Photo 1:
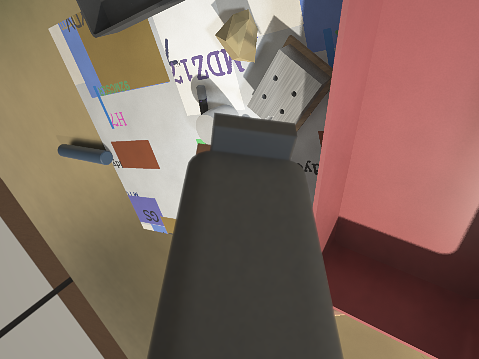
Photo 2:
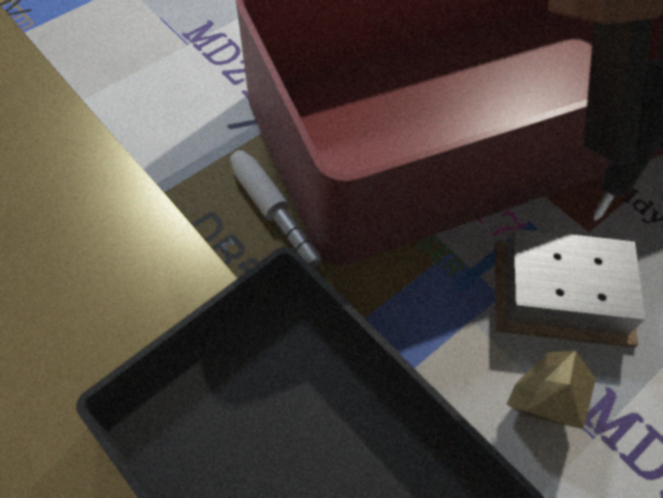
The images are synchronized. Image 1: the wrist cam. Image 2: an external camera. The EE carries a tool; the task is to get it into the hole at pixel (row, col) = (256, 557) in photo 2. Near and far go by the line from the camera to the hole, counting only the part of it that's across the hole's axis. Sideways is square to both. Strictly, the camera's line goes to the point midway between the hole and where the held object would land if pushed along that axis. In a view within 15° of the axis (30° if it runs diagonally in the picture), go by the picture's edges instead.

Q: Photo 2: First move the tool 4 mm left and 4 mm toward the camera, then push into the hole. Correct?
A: No. Swing the tool's tail end 2° right and 2° away from the camera, pivoting on its tip. Then make that move, and push it straight in.
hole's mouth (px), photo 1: (294, 93)
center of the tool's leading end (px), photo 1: (273, 115)
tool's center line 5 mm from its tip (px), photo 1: (269, 118)
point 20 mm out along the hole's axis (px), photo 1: (278, 105)
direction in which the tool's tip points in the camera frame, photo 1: [0.54, -0.45, 0.71]
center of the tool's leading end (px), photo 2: (594, 220)
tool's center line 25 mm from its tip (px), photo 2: (620, 176)
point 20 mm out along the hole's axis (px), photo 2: (575, 228)
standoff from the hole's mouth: 23 mm
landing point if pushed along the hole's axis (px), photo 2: (571, 254)
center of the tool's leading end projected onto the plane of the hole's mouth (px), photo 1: (291, 102)
